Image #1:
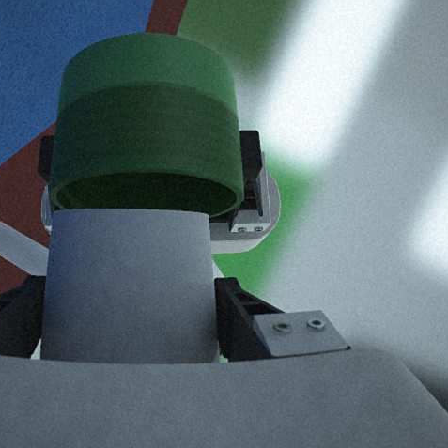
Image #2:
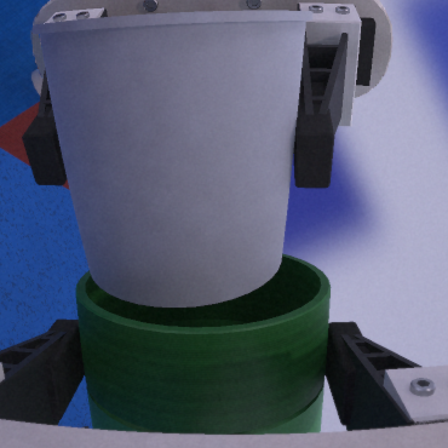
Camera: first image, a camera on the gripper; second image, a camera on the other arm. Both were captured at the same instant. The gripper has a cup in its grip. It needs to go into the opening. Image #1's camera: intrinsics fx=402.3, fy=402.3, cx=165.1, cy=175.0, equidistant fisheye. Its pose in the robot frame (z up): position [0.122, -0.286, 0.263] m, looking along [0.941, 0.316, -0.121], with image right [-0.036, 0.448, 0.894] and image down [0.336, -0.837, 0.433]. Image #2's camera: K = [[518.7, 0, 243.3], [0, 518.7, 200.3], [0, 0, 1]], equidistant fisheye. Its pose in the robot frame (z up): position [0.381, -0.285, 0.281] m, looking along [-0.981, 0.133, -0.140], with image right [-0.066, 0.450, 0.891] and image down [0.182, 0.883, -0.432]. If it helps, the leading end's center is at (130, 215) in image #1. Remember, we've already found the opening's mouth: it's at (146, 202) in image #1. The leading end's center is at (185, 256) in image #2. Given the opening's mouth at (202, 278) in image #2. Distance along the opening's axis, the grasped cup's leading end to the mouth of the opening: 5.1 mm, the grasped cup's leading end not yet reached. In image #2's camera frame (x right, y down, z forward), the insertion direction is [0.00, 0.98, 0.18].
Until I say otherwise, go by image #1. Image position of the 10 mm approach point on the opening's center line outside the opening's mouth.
(146, 231)
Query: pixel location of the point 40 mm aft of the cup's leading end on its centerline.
(129, 335)
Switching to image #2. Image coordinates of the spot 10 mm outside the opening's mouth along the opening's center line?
(202, 241)
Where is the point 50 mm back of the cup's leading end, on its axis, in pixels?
(174, 63)
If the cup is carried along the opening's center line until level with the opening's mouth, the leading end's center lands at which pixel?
(185, 274)
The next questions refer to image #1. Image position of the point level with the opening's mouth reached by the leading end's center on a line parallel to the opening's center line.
(131, 200)
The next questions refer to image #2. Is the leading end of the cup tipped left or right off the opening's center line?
Right
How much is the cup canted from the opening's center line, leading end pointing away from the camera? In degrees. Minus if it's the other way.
10
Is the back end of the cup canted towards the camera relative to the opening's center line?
Yes
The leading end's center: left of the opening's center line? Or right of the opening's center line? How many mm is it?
Left, 4.5 mm
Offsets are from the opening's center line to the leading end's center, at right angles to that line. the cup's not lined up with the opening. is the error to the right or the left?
to the left
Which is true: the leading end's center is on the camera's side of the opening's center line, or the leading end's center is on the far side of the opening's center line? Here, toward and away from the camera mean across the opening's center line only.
Far side
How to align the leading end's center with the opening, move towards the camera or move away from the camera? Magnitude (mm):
Towards, 3.8 mm
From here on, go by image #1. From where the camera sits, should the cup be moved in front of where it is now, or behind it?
behind
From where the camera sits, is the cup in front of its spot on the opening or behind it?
in front
